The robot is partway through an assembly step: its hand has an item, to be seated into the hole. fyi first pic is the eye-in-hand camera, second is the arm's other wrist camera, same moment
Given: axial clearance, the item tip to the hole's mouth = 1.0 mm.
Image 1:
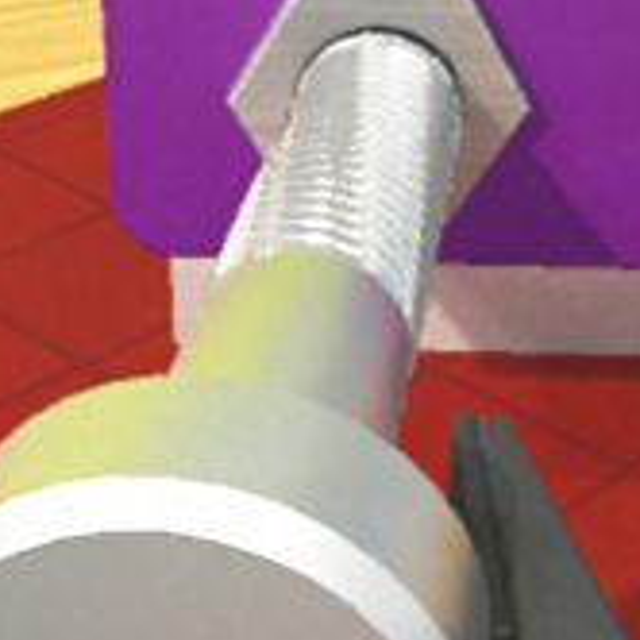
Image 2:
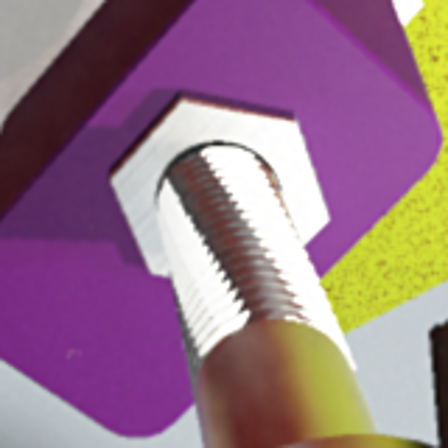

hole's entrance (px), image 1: (378, 108)
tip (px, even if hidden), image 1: (378, 113)
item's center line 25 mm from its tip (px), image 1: (343, 220)
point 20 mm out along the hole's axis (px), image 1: (376, 204)
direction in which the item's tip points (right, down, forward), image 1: [0.14, -0.46, 0.88]
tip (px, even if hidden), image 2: (220, 203)
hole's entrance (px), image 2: (220, 200)
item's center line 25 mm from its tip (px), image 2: (245, 289)
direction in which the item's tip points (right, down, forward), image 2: [-0.24, -0.50, 0.83]
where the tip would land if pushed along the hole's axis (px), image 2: (220, 200)
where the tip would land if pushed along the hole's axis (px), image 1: (378, 108)
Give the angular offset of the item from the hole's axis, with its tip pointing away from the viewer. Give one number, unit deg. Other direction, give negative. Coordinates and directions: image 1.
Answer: 3
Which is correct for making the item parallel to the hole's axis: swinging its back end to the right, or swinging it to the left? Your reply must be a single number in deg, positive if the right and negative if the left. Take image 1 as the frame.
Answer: 6
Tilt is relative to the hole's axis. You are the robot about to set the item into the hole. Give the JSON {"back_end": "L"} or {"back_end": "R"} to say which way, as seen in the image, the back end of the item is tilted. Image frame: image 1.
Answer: {"back_end": "L"}
